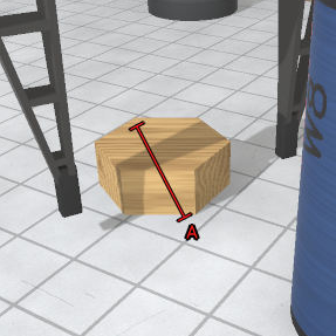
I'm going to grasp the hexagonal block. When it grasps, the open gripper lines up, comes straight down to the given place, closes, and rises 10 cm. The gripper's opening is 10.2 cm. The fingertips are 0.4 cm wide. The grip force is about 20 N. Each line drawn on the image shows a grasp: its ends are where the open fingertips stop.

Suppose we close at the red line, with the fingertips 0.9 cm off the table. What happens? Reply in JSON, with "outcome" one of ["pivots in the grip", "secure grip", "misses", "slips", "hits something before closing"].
{"outcome": "secure grip"}
